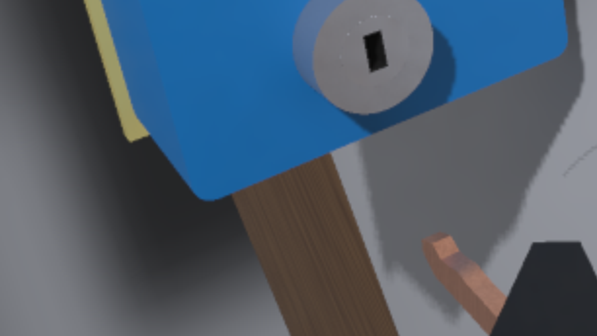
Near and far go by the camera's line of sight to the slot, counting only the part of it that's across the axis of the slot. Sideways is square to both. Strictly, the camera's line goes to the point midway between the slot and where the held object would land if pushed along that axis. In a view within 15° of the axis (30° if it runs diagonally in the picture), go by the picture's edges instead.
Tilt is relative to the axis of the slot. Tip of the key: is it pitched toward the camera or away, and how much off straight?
Toward, 6°
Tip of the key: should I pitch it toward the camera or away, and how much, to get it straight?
Away, 6°
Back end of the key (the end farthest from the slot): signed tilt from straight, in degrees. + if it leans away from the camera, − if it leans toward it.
6°
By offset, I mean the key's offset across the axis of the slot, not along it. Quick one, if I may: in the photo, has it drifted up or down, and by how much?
Down, 17 mm
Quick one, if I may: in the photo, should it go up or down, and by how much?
Up, 17 mm
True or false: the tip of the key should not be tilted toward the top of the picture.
True
